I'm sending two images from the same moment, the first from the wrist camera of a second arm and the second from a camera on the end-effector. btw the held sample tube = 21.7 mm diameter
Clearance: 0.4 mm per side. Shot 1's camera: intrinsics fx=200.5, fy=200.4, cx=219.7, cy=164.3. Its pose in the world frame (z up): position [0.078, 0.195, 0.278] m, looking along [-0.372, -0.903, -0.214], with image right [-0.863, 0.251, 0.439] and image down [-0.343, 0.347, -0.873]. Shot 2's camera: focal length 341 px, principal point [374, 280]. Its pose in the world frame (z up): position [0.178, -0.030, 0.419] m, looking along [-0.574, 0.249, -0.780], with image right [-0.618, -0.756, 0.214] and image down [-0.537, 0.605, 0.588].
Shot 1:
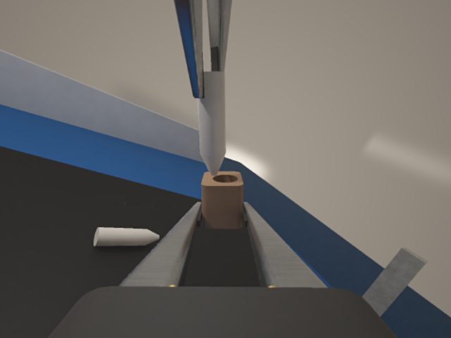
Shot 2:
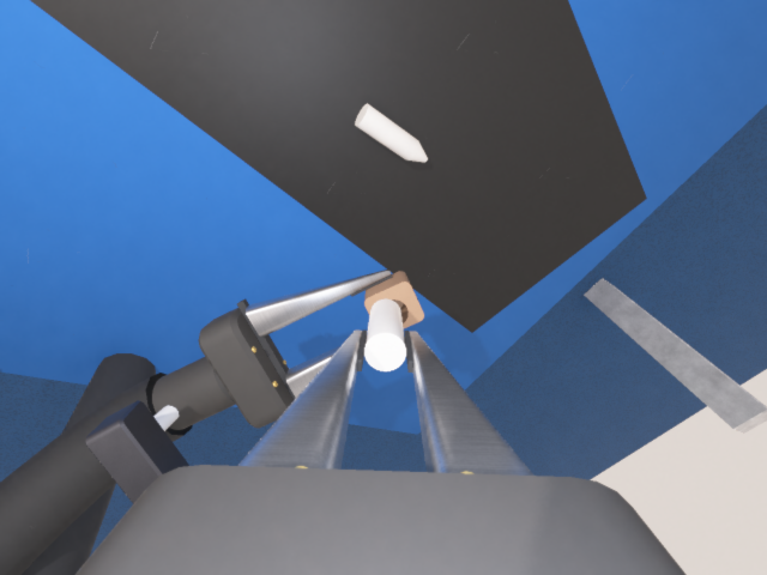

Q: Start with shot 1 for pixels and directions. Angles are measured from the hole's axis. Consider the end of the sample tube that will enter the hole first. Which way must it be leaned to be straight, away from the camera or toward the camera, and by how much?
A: Toward the camera, 2°

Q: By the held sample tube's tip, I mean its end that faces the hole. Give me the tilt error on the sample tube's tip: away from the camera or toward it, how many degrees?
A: Away from the camera, 2°

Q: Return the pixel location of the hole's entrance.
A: [225, 178]

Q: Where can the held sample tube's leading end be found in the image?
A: [213, 174]

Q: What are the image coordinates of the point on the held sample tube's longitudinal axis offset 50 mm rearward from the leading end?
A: [211, 115]

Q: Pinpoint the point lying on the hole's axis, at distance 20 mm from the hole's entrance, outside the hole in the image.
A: [225, 156]

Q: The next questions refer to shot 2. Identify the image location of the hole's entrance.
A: [393, 313]

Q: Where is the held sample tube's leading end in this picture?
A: [385, 305]

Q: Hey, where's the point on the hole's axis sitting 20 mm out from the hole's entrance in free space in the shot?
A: [395, 322]

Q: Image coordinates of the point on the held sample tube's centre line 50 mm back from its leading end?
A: [385, 330]

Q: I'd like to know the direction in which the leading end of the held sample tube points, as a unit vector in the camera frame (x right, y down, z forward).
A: [0.04, -0.23, 0.97]

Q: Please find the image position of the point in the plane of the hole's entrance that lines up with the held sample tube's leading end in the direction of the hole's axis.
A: [385, 303]

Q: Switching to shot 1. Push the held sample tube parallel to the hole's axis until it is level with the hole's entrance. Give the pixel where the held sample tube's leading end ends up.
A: [213, 179]
